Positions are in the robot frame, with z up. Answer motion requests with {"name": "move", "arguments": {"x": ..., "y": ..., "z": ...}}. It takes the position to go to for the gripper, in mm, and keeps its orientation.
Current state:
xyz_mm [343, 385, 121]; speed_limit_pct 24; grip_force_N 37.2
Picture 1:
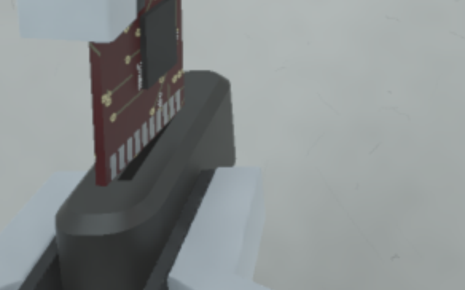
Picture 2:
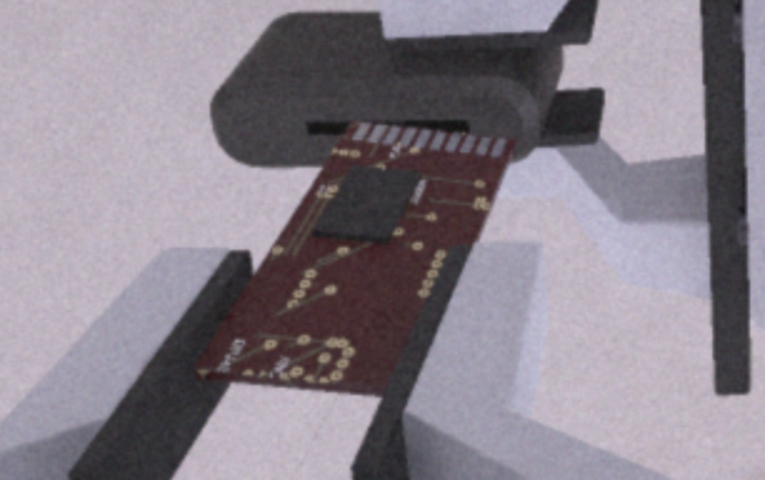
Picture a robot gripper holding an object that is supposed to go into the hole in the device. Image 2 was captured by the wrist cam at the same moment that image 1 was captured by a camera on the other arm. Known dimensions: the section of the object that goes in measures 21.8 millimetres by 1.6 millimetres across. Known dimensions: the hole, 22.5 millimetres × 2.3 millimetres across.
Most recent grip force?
37.2 N

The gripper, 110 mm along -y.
{"name": "move", "arguments": {"x": 343, "y": 275, "z": 121}}
